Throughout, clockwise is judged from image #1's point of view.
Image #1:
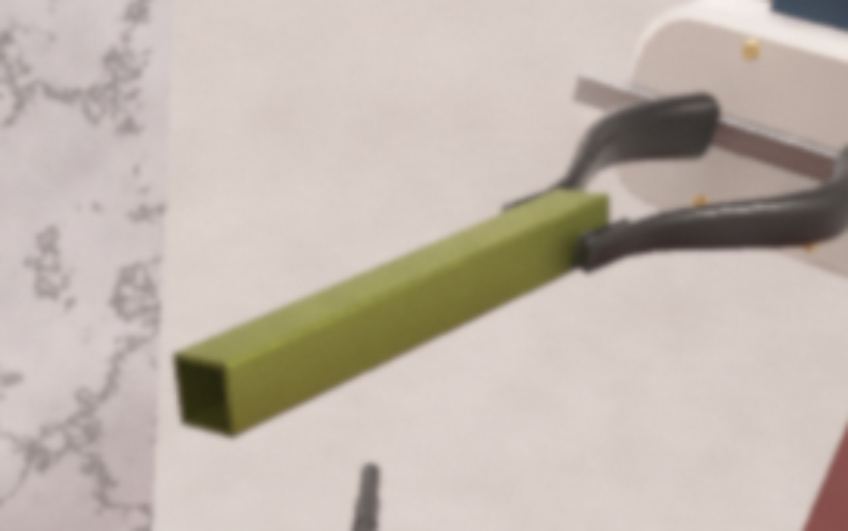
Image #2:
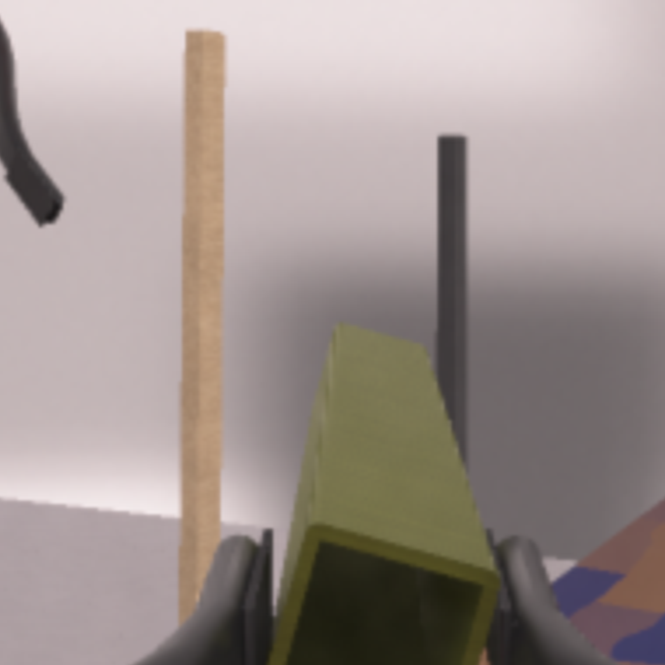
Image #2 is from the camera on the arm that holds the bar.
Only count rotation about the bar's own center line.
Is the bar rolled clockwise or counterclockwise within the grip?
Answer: counterclockwise

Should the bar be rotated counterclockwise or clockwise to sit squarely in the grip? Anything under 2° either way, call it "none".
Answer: clockwise
